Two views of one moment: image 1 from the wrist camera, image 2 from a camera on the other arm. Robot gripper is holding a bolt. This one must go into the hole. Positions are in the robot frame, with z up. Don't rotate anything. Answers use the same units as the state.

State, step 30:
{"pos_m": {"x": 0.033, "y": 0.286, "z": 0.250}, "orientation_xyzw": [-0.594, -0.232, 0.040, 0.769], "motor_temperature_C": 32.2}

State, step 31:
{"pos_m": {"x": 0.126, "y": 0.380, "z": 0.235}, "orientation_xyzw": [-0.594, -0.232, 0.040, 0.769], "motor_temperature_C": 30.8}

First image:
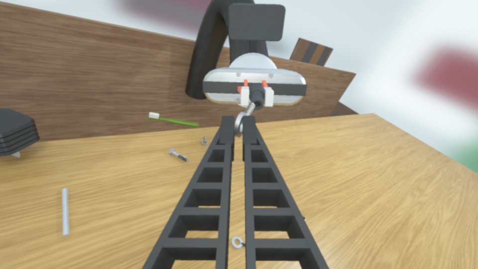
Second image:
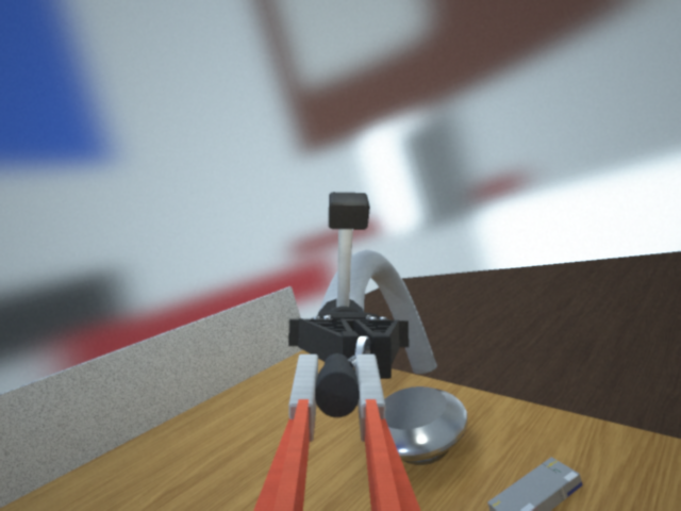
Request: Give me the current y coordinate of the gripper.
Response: 0.380 m

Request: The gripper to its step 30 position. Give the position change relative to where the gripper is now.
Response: {"x": -0.093, "y": -0.094, "z": 0.015}
